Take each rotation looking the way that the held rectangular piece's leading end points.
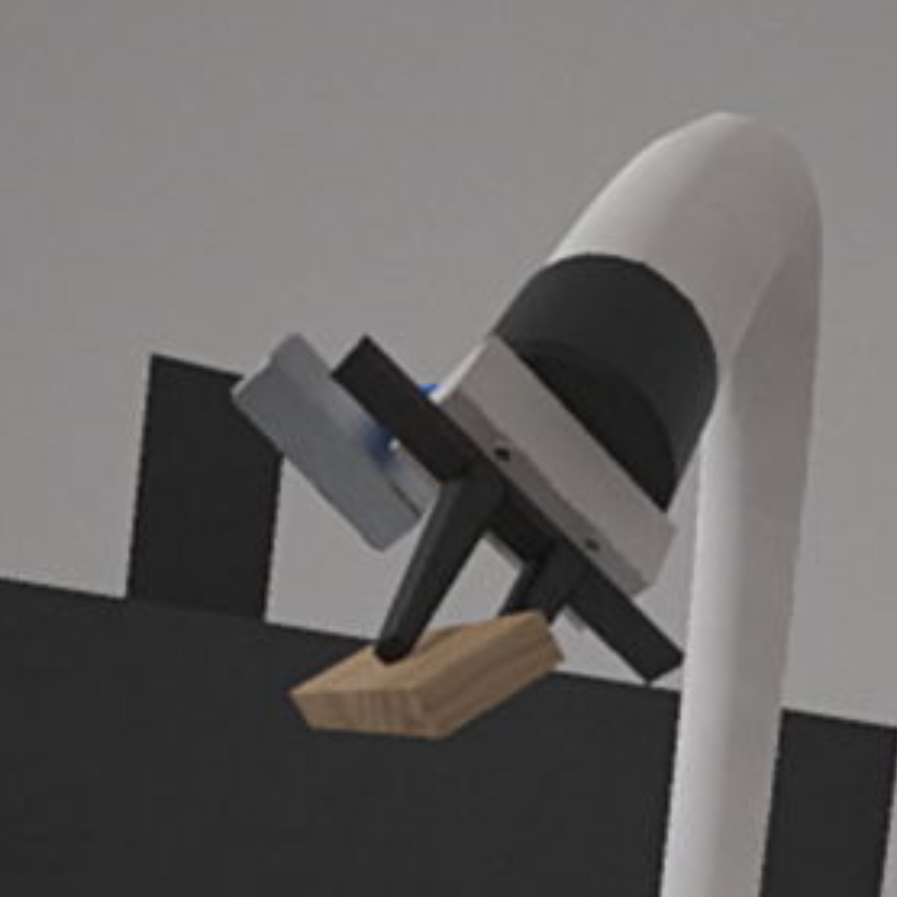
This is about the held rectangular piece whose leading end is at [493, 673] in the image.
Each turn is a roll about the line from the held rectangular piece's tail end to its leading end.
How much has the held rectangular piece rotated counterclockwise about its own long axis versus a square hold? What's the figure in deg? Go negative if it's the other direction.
20
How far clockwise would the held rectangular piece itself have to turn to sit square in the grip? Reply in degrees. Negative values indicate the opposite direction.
20
